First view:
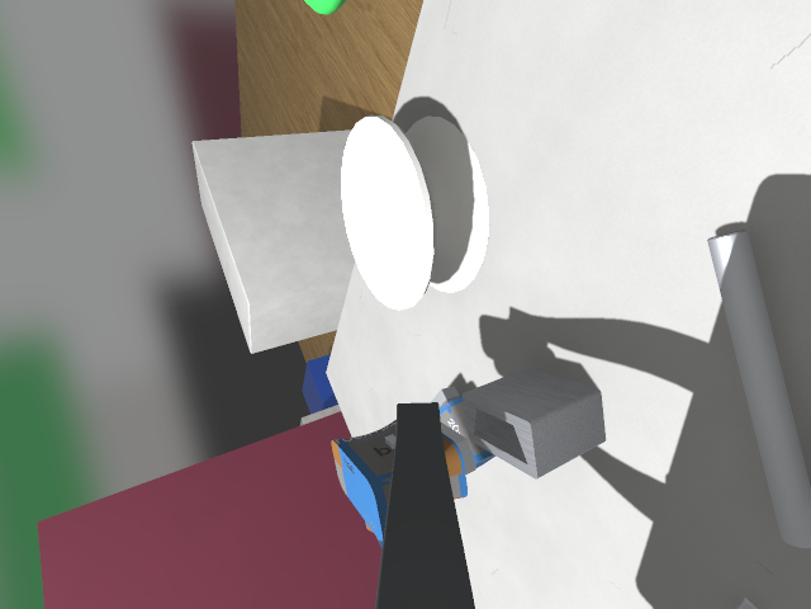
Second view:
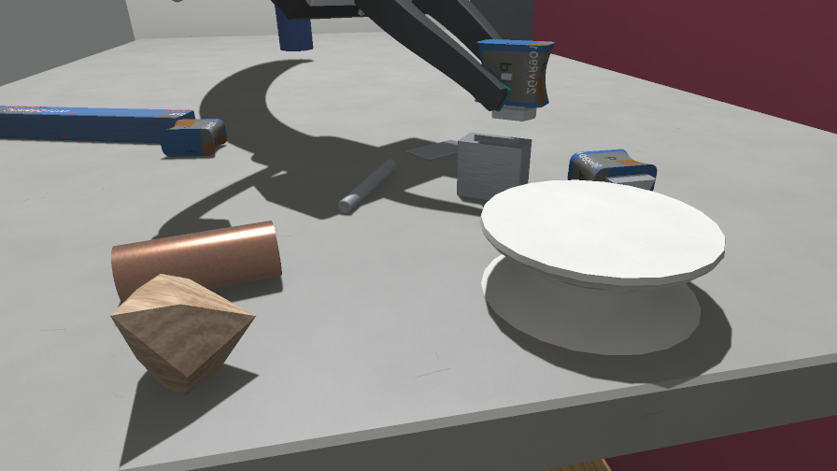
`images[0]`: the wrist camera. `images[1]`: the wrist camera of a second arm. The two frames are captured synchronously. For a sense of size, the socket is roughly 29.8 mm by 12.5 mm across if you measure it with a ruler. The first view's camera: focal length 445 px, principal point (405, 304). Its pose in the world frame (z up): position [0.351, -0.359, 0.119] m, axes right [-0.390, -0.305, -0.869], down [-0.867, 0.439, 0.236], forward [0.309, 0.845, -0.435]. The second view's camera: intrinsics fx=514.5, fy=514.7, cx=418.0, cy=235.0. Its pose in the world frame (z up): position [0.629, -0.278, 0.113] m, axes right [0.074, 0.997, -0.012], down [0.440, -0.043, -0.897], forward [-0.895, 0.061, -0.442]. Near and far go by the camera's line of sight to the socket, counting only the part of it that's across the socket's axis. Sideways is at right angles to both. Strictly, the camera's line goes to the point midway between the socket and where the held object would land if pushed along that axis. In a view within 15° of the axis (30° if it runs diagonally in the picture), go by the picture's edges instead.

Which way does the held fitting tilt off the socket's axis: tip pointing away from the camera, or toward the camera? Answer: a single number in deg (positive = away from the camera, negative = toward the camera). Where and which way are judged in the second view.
0
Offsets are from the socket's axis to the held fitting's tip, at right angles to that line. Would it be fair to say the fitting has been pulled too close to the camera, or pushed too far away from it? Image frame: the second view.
pulled
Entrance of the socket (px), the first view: (496, 432)
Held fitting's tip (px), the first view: (454, 441)
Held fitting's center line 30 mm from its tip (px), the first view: (379, 474)
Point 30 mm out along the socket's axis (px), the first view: (424, 465)
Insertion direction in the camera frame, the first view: [0.87, -0.24, 0.44]
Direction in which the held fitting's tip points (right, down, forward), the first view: [0.87, -0.24, 0.44]
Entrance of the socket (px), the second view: (494, 140)
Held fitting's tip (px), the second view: (510, 118)
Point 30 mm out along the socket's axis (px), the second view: (497, 85)
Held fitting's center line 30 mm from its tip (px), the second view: (514, 60)
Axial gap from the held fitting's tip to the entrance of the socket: 13.0 mm
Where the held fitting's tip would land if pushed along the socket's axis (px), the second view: (508, 141)
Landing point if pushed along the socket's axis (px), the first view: (483, 428)
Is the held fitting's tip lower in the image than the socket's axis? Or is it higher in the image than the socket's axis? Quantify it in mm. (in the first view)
Higher, 3.1 mm
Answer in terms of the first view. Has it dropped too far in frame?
No
